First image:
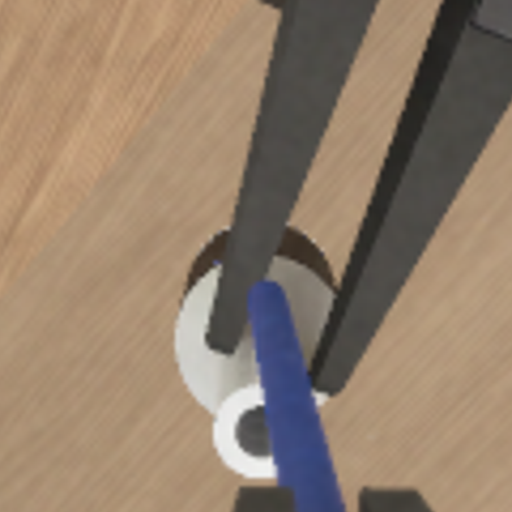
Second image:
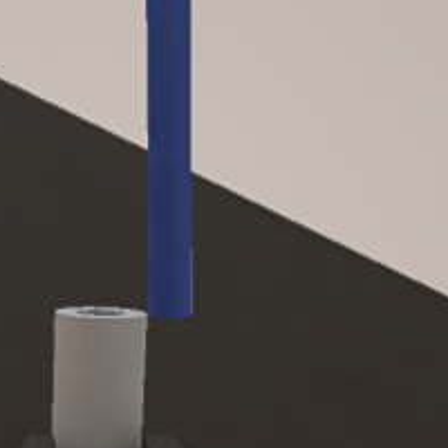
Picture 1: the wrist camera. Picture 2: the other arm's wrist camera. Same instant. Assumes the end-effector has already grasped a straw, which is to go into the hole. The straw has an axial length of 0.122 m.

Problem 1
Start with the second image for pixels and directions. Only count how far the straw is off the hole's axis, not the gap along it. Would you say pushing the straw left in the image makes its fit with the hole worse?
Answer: No
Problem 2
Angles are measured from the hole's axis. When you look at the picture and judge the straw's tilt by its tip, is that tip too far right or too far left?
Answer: The tip is too far right.
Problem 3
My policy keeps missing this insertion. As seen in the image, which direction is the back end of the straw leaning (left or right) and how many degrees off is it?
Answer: Left, 3 degrees
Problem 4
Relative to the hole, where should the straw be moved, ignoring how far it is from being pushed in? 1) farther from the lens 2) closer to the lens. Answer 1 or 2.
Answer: 1
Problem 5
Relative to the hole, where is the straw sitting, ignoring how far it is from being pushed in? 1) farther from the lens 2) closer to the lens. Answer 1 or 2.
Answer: 2
